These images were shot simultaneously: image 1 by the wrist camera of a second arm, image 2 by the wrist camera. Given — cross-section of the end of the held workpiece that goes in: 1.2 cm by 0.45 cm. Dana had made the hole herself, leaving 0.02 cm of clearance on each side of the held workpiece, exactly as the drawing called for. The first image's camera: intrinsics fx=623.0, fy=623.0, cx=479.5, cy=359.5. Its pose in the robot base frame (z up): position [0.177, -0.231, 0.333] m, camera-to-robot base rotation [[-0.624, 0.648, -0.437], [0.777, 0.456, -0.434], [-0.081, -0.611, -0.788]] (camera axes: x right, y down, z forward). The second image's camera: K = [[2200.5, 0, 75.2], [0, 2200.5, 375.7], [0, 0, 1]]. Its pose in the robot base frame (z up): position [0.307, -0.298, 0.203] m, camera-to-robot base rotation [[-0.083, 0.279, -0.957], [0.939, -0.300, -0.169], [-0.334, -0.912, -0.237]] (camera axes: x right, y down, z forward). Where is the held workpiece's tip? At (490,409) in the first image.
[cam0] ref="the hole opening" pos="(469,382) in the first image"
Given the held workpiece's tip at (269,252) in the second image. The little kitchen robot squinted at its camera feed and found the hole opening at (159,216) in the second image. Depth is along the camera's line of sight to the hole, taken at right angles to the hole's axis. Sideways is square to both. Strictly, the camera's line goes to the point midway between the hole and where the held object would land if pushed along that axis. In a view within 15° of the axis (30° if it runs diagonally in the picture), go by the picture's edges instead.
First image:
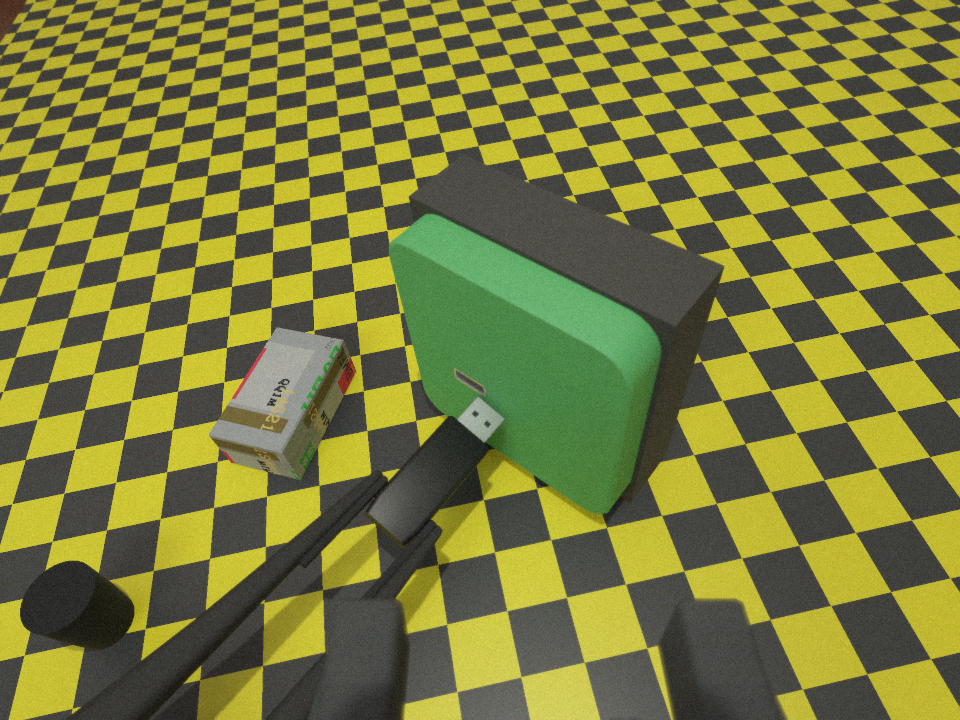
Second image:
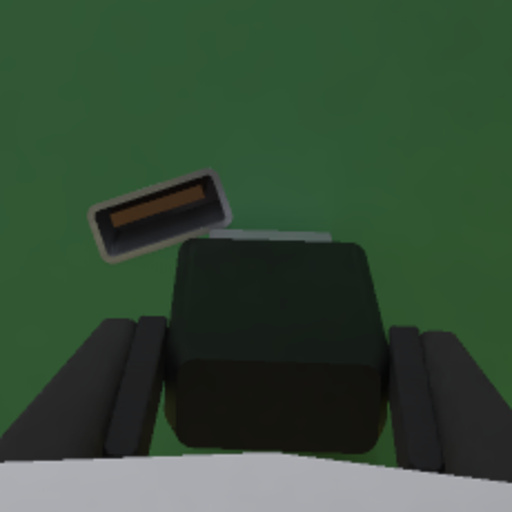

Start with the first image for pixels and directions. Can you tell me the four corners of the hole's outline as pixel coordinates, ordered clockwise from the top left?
(455,369), (483,387), (484,395), (456,378)
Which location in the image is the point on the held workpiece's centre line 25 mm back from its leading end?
(443,462)
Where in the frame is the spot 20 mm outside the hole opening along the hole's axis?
(430,422)
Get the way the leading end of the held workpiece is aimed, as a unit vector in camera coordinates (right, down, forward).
[0.62, -0.65, 0.44]
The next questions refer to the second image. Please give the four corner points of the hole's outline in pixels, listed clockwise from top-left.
(92,212), (210,173), (226,220), (108,258)
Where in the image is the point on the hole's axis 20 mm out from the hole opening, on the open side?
(146,263)
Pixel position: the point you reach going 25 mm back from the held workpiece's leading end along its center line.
(272,315)
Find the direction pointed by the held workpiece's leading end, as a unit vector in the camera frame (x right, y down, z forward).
[0.07, -0.28, 0.96]
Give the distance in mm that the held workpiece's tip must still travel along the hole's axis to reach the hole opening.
1.2 mm
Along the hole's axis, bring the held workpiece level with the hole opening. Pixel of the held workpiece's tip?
(269,249)
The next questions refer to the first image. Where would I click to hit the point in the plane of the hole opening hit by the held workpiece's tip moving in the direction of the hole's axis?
(492,407)
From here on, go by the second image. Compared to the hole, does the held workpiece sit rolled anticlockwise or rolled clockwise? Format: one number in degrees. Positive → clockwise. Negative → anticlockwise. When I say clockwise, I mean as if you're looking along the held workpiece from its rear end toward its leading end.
20
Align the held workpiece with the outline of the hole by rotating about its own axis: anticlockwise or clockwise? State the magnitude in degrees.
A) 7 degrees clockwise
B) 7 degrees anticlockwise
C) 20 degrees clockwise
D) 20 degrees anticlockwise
D
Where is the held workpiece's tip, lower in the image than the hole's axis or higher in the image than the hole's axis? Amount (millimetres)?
3.1 mm lower
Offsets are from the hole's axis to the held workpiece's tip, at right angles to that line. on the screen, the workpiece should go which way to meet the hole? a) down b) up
b
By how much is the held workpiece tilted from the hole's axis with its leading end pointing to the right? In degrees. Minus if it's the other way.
-1
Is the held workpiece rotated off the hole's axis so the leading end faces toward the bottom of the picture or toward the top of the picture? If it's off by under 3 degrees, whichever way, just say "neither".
neither
